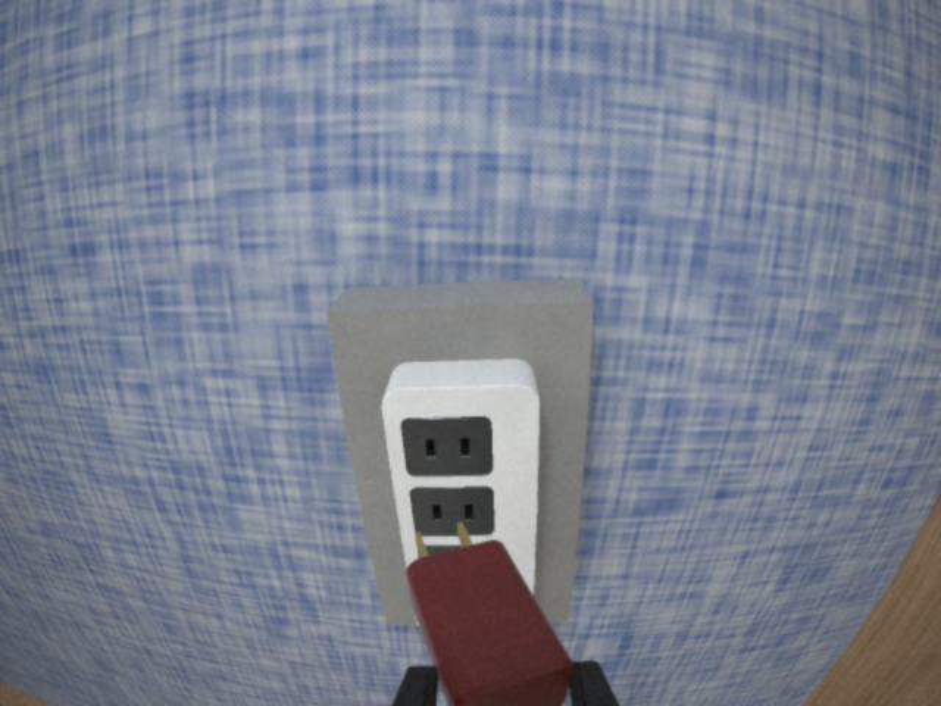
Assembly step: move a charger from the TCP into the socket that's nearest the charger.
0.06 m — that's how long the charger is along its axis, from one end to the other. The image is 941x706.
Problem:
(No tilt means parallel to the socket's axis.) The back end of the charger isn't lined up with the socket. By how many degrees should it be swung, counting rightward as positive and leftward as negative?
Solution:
-20°

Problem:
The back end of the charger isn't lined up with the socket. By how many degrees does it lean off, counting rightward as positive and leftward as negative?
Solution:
+20°

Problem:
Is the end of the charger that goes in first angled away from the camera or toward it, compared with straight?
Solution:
away

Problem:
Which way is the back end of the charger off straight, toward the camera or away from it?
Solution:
Toward the camera, by 2°.

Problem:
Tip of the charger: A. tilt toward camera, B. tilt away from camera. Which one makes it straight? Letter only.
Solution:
A
